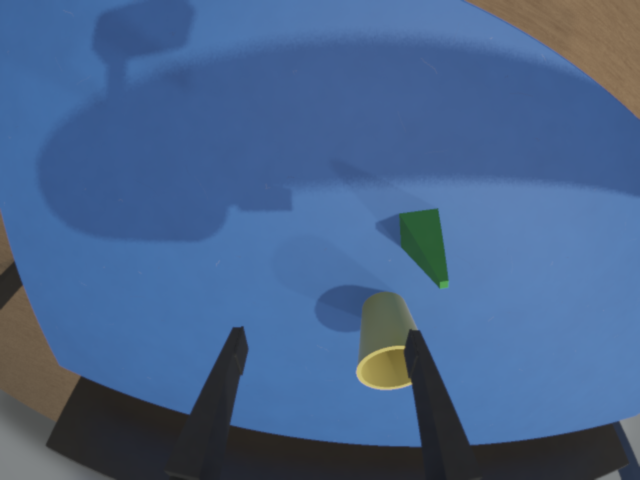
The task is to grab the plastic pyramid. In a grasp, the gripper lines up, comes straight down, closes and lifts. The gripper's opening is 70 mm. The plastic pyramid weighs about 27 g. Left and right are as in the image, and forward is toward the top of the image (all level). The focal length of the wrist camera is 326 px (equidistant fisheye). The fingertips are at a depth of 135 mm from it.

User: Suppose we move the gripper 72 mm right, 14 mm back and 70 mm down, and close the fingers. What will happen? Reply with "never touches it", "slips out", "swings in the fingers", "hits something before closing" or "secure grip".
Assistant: secure grip
